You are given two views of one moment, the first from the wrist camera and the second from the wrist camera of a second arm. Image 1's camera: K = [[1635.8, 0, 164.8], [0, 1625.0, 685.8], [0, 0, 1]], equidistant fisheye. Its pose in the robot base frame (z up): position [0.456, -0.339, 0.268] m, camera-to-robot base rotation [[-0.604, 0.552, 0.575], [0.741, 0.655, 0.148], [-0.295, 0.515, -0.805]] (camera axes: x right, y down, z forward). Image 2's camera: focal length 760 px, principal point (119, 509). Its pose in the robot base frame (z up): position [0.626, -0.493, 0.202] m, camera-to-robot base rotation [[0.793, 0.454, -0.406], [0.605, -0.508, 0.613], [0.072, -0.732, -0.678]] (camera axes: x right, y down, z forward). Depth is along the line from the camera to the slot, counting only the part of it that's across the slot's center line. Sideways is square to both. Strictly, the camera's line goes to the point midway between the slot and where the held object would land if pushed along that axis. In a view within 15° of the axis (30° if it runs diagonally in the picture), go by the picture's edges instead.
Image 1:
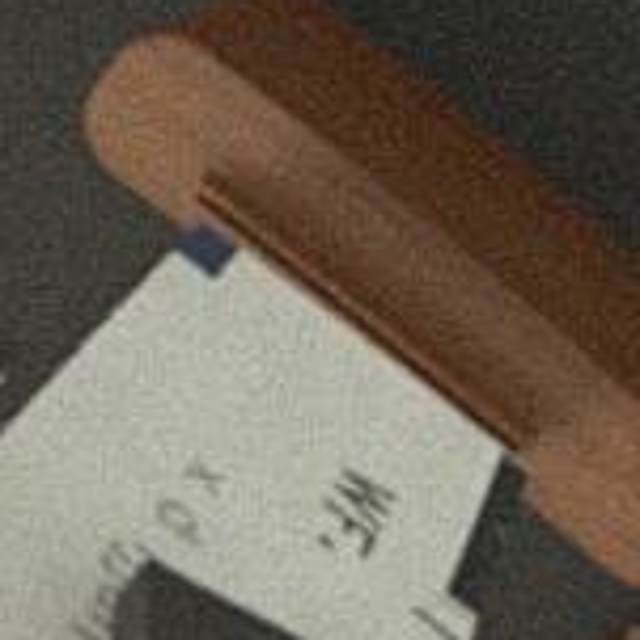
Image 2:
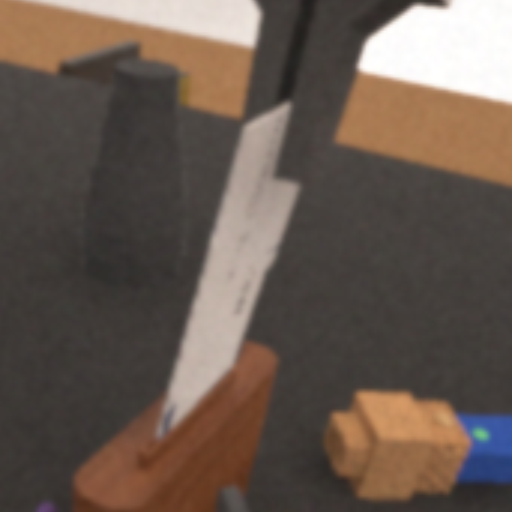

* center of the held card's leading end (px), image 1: (368, 347)
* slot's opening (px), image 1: (360, 323)
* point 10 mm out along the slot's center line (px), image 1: (345, 348)
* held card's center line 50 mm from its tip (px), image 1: (246, 545)
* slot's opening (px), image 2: (191, 406)
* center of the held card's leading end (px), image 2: (199, 397)
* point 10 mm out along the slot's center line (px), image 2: (196, 379)
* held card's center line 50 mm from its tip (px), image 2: (248, 247)
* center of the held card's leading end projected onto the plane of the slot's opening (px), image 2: (198, 404)
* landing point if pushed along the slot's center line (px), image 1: (371, 340)

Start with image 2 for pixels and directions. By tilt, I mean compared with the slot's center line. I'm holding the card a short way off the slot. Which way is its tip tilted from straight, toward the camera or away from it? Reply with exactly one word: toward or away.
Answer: away

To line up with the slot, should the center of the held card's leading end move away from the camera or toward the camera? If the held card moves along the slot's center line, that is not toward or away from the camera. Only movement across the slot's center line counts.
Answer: toward

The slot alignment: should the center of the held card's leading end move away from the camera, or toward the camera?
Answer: toward

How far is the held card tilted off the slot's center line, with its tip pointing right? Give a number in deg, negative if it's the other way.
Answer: -7

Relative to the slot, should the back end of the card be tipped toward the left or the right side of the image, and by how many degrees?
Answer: Toward the left side, 7 degrees

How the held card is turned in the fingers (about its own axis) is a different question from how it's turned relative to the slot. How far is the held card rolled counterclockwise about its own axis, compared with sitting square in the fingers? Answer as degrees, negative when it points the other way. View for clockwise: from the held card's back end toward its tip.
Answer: 0

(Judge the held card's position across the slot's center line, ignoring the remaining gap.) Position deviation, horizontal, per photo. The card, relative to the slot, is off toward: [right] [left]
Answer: Right

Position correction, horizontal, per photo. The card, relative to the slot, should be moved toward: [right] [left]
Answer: Left

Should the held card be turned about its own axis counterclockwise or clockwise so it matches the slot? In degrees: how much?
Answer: clockwise, 1 deg

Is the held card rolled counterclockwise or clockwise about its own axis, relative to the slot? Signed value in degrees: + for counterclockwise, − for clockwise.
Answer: 1
